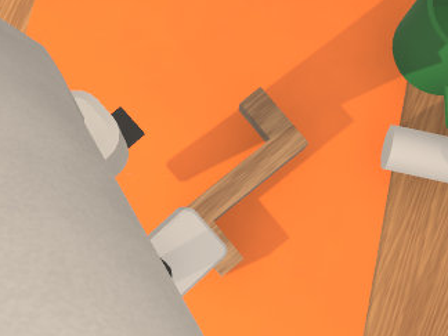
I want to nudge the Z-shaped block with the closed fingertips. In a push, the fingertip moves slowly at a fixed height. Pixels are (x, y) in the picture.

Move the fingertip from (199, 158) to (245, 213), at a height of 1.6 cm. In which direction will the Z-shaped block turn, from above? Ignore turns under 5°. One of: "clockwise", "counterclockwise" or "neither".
counterclockwise
